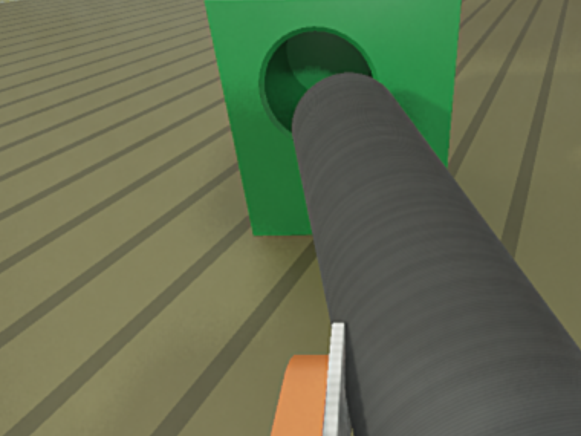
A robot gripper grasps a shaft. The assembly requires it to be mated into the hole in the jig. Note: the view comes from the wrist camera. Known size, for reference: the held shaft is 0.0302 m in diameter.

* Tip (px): [347, 129]
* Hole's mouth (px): [319, 92]
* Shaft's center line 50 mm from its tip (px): [393, 232]
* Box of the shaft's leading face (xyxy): [292, 73, 400, 178]
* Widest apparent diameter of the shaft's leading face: 110 px
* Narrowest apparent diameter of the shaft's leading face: 103 px
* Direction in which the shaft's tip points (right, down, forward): [-0.22, -0.60, 0.77]
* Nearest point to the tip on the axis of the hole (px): [314, 108]
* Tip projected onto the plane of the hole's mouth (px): [349, 112]
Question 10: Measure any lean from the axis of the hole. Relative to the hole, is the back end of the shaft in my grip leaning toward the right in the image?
Yes
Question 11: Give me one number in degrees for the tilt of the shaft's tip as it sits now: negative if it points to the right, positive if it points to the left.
+12.3°
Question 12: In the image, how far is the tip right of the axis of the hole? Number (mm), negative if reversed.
10
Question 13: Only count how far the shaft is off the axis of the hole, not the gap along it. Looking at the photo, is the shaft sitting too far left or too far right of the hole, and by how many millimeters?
Too far right, 10 mm
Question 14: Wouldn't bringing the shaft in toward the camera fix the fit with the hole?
Yes
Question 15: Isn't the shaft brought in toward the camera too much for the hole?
No
